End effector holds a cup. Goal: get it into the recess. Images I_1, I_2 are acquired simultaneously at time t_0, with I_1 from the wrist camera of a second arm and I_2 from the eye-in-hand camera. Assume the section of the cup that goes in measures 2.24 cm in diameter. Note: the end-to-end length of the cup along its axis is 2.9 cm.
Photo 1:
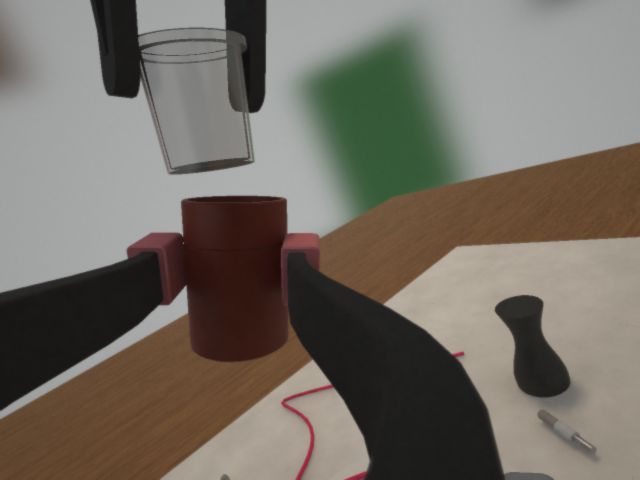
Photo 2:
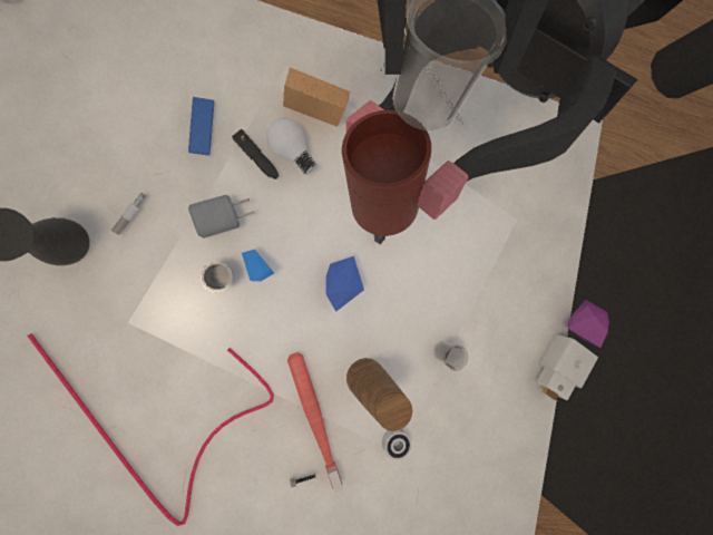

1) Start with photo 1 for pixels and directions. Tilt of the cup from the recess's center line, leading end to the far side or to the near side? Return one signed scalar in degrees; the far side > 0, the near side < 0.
+5

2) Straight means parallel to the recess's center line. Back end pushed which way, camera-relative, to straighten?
Away from the camera.

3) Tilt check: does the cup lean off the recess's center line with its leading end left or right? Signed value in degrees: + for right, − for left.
+8

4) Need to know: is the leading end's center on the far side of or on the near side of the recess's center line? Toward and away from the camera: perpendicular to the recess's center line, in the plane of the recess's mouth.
Near side

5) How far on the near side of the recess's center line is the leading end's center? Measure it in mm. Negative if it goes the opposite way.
+16

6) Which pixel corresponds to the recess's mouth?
(235, 198)

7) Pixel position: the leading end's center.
(212, 167)

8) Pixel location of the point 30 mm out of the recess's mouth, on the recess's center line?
(231, 98)

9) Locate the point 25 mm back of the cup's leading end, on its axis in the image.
(191, 63)

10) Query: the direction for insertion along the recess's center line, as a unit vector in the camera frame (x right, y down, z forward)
[0.00, 0.98, 0.19]

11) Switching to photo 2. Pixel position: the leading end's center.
(425, 101)

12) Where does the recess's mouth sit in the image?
(386, 147)

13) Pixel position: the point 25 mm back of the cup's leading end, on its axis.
(452, 36)

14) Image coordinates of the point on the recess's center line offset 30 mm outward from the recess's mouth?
(387, 83)

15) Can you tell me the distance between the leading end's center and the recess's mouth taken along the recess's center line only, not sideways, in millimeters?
10 mm

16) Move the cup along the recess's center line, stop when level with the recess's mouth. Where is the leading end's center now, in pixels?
(422, 120)

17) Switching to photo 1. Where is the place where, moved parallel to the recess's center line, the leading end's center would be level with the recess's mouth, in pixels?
(214, 203)
